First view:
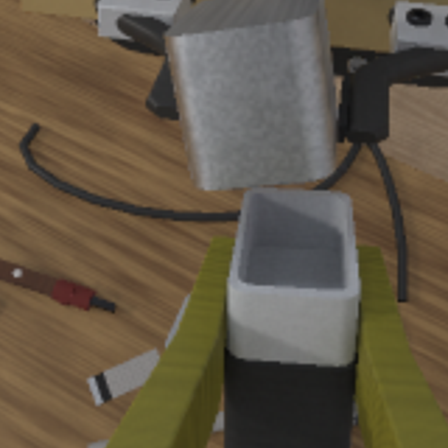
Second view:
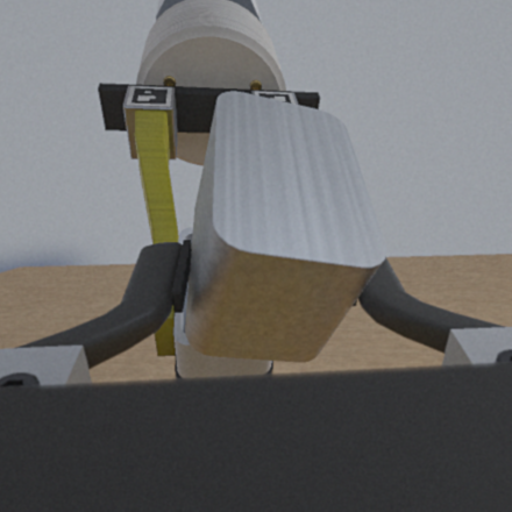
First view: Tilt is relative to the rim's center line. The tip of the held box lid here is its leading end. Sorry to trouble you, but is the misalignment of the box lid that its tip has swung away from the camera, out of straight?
No

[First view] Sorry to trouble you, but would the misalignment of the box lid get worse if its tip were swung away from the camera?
No

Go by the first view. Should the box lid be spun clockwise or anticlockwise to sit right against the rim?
anticlockwise

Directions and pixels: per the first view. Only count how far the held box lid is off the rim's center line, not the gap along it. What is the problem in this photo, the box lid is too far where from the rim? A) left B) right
A

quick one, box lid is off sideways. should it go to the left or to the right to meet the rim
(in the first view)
to the right

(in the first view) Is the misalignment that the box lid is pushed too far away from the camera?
Yes

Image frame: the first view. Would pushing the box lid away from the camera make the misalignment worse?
Yes

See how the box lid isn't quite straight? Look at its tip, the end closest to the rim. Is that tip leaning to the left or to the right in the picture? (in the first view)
Right

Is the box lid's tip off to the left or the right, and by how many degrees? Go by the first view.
The right, 10°

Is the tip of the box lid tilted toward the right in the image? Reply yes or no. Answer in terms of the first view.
yes
